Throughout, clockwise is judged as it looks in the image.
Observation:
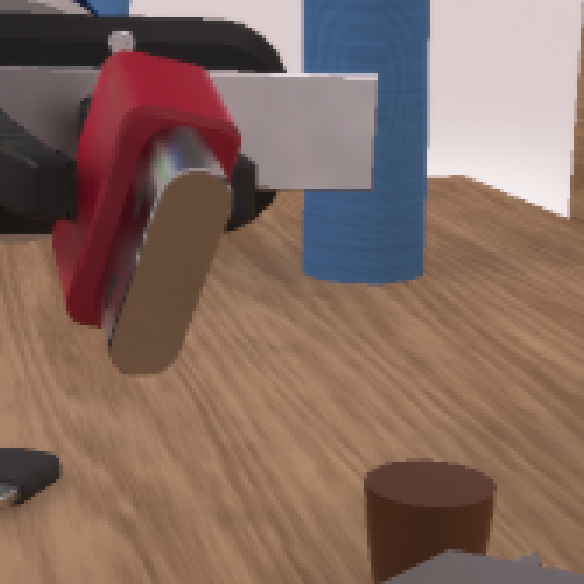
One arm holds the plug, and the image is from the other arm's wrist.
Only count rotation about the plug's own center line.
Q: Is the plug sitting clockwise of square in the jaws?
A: Yes
